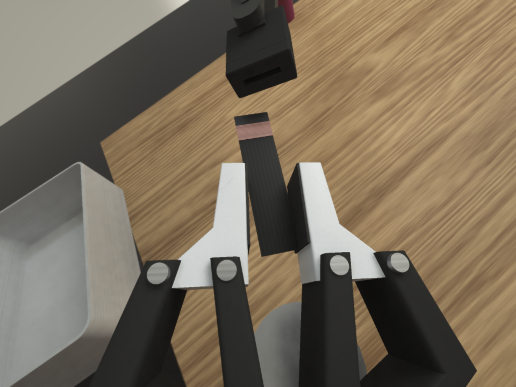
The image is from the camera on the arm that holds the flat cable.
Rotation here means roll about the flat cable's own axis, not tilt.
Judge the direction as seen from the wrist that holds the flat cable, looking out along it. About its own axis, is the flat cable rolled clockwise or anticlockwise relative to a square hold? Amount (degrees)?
Anticlockwise, 2.2 deg
